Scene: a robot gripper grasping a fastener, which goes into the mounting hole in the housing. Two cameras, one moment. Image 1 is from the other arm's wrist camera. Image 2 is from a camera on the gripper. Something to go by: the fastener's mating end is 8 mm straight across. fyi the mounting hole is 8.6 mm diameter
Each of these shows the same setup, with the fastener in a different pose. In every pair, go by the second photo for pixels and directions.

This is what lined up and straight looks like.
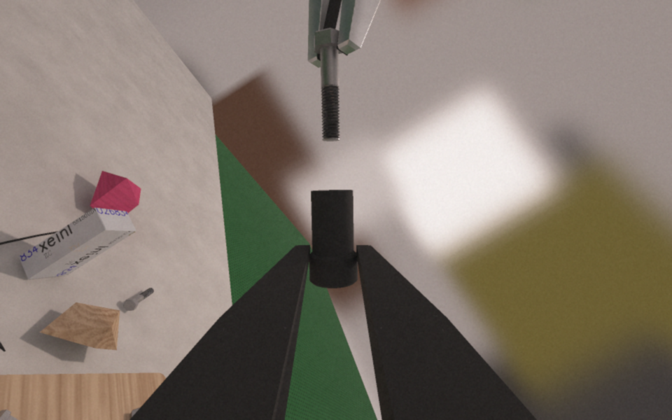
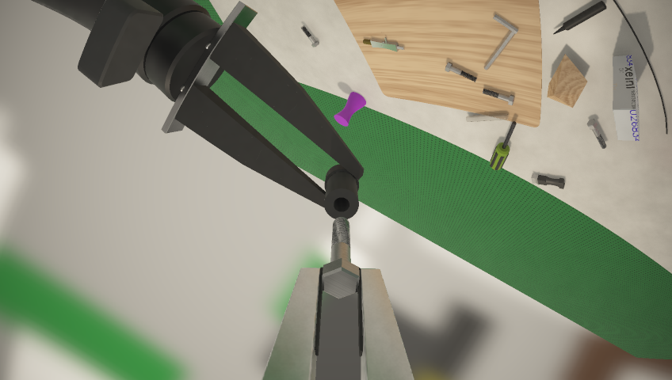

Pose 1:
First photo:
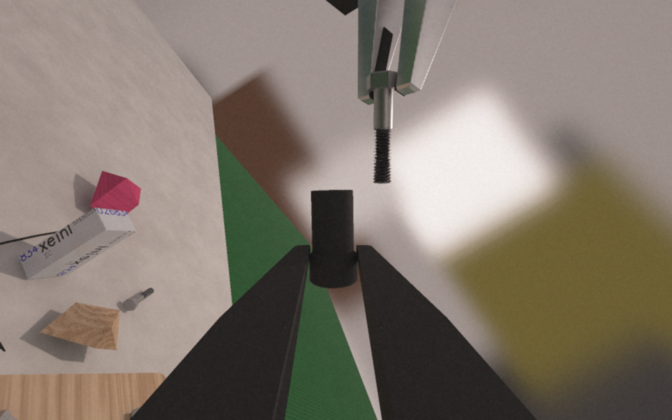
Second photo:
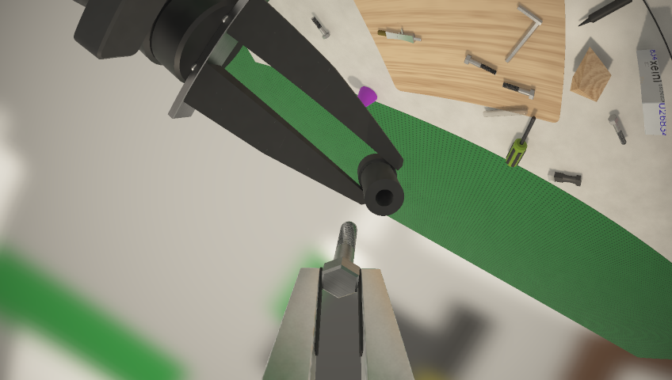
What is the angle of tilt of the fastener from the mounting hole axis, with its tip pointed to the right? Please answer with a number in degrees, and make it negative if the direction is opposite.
4

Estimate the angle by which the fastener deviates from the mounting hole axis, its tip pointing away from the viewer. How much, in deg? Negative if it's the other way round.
5

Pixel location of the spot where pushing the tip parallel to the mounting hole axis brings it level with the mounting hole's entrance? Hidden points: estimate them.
[348, 225]

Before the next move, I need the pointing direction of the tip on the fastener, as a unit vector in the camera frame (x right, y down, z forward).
[0.11, -0.30, 0.95]
